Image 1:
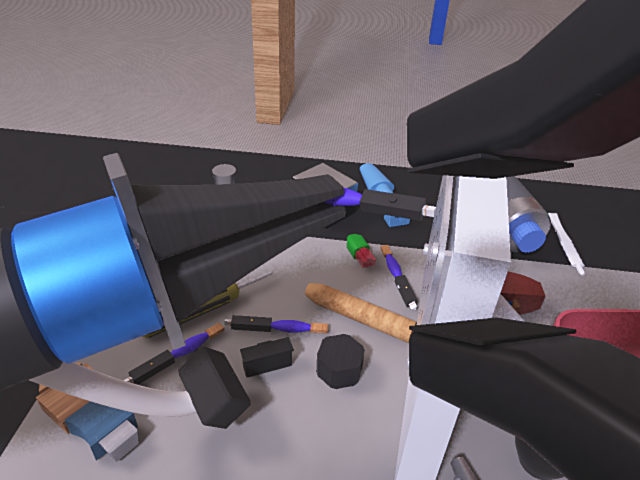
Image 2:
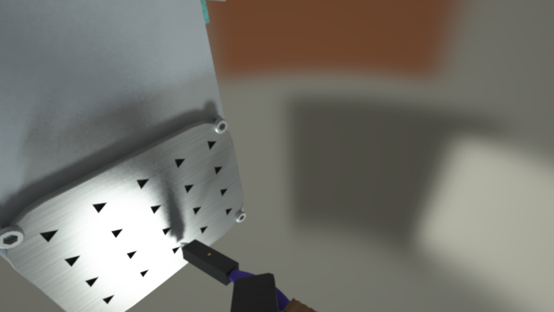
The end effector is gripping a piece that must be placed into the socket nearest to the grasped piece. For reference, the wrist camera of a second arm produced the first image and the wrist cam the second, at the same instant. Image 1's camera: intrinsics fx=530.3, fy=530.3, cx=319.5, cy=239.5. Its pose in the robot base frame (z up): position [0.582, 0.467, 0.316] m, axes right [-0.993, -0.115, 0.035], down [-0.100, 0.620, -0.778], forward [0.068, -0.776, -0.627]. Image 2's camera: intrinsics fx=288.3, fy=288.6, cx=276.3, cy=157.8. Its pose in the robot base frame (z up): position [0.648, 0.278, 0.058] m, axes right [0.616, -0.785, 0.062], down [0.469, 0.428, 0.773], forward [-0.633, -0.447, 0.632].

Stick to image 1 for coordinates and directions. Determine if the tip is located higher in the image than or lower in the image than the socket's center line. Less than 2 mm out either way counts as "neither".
neither
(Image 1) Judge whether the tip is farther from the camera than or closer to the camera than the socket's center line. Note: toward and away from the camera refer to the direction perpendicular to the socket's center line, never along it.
farther
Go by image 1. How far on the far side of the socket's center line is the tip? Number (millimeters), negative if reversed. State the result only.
4.3
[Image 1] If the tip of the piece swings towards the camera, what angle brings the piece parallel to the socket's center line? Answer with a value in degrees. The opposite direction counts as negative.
-13.1
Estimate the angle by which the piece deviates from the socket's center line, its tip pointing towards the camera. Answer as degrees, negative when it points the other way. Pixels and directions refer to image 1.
13.1
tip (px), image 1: (434, 211)
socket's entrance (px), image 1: (439, 212)
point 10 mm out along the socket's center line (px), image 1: (417, 208)
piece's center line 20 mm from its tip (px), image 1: (391, 204)
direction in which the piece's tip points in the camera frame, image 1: [0.91, 0.18, -0.38]
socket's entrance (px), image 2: (175, 249)
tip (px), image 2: (182, 244)
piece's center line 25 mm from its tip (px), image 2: (217, 265)
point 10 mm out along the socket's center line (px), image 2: (186, 262)
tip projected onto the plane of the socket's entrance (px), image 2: (180, 242)
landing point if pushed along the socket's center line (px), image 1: (439, 212)
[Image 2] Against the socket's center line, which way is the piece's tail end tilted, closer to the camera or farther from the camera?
closer
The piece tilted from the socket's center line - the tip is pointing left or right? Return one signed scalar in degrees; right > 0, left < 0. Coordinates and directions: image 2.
-11.7
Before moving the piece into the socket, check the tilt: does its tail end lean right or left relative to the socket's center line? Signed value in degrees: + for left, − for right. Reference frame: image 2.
-11.7
